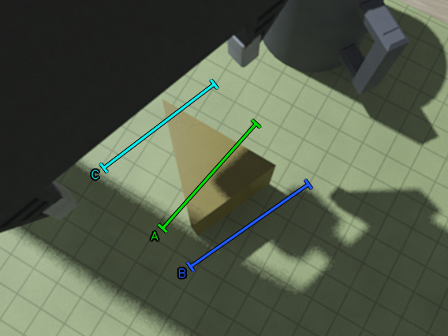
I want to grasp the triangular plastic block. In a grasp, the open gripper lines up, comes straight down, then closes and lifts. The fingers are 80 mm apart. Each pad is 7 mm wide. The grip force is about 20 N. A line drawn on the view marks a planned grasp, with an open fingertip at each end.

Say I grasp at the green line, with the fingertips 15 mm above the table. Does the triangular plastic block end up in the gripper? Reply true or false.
true
